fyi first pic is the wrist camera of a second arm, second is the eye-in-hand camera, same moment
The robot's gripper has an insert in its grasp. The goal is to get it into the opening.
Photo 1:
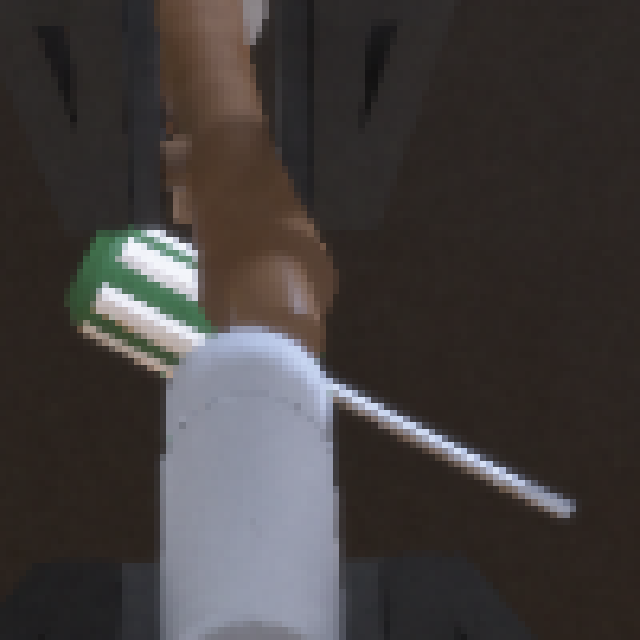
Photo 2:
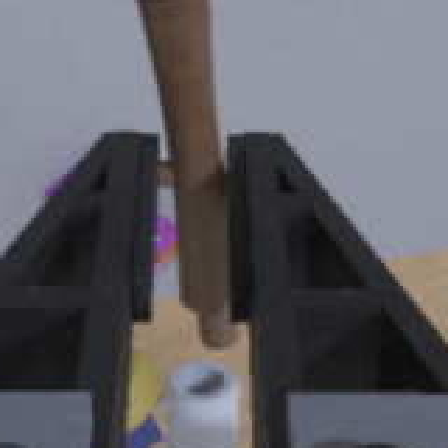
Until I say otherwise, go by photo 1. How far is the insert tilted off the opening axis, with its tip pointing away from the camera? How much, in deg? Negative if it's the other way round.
4

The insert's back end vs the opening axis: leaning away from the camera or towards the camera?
towards

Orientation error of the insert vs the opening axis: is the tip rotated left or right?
right

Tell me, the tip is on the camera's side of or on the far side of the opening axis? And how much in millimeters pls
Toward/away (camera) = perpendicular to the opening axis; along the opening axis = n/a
camera's side, 0.1 mm

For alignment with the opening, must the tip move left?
yes

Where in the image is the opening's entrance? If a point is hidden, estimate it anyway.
x=247, y=397

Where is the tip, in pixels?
x=283, y=343

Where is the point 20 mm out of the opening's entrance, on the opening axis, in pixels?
x=244, y=211

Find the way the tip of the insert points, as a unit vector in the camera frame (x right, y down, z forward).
[0.16, 0.53, -0.83]

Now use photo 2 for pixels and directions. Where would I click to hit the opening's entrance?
x=202, y=380

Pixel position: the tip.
x=220, y=337

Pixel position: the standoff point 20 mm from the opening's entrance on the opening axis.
x=204, y=198

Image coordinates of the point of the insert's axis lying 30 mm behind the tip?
x=181, y=58

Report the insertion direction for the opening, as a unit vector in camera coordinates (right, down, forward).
[-0.02, 0.92, 0.40]

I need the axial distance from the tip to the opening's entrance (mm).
5.0 mm

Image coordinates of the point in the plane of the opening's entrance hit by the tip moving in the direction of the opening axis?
x=219, y=381

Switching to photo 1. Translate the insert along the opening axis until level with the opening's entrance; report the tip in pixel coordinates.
x=285, y=394

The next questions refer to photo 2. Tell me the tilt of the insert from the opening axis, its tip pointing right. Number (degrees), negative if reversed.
7

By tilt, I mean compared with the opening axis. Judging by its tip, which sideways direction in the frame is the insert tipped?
Right

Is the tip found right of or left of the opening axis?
right

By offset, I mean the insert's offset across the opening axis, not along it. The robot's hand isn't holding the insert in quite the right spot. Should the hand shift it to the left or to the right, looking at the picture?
It should shift it to the left.

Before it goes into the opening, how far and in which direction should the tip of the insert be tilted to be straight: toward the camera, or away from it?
4° toward the camera

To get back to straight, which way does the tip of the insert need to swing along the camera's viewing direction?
Toward the camera
